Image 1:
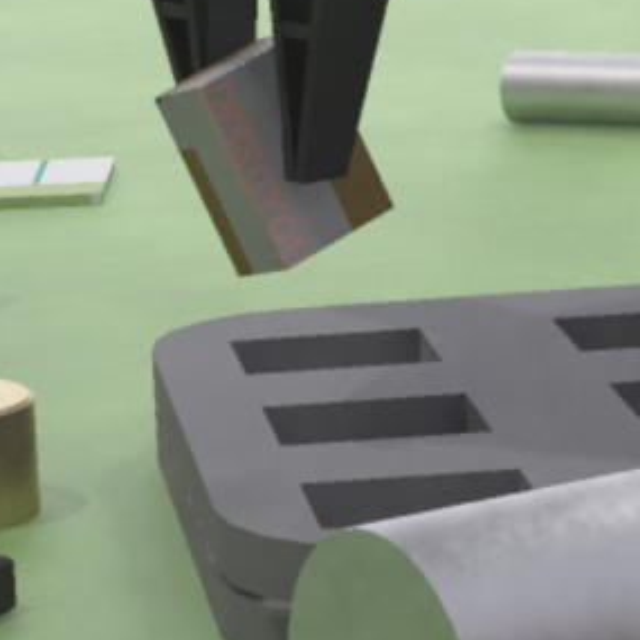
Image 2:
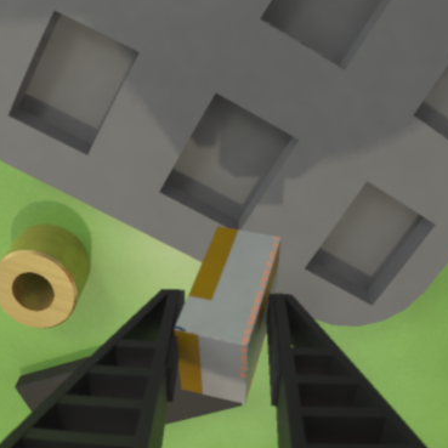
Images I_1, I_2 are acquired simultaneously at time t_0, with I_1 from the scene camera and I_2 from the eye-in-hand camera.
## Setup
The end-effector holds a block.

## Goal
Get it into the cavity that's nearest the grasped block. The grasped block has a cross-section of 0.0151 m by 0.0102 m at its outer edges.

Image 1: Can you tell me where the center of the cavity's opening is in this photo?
(374, 419)
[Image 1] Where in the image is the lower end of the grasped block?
(316, 242)
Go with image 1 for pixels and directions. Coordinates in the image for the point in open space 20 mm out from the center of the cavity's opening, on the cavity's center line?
(367, 241)
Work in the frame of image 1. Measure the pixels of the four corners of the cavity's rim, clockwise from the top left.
(261, 407), (465, 392), (493, 431), (280, 446)
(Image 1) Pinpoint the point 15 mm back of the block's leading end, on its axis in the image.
(257, 117)
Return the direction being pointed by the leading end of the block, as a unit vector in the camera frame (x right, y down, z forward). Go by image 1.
[0.44, 0.89, 0.12]
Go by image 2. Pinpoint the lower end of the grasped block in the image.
(248, 264)
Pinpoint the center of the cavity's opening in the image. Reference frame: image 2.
(227, 165)
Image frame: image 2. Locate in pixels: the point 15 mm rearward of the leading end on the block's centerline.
(224, 334)
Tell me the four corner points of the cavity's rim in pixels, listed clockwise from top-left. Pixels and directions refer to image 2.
(215, 92), (299, 140), (238, 233), (159, 192)
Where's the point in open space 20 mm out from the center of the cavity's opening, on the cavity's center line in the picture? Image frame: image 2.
(224, 205)
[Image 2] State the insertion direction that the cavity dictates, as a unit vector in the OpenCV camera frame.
[0.02, -0.51, 0.86]
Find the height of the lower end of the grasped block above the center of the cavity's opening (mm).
22.0
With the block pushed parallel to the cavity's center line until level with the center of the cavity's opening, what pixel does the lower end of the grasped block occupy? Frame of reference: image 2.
(247, 212)
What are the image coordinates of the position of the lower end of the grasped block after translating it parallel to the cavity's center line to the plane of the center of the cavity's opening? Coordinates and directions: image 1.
(325, 441)
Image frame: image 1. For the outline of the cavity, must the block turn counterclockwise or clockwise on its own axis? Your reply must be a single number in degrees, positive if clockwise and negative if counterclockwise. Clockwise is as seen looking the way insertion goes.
27.5
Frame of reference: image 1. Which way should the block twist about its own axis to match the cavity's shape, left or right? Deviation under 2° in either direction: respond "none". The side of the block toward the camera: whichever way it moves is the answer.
left
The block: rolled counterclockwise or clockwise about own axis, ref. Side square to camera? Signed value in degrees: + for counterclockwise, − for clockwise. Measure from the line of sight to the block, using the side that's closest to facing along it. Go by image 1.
30.1
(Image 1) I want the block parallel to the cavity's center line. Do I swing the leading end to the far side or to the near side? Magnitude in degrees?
1.1° to the far side
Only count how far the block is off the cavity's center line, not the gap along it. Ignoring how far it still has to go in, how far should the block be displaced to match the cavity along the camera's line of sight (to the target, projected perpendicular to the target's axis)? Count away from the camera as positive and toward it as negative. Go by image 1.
+9.0 mm
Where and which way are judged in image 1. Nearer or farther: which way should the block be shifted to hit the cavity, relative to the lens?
Farther
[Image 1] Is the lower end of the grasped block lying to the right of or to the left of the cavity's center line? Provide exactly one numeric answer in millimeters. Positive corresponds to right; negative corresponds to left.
-5.4
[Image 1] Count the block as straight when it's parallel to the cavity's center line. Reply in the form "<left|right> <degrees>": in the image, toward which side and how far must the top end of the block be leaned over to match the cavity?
right 22.1
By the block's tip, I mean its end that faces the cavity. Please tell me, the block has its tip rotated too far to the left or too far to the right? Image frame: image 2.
Too far to the right.
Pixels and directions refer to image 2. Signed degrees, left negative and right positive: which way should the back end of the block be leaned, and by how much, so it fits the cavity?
+13.5°
